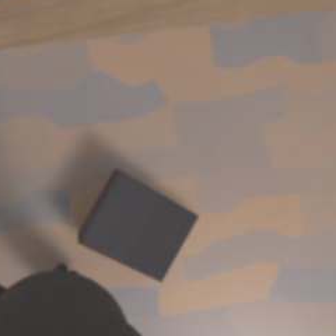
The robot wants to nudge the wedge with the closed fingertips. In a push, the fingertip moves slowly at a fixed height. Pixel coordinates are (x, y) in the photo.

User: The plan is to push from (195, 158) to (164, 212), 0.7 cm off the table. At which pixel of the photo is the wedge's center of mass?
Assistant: (128, 220)

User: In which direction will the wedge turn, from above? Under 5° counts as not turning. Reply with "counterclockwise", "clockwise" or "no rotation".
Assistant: clockwise
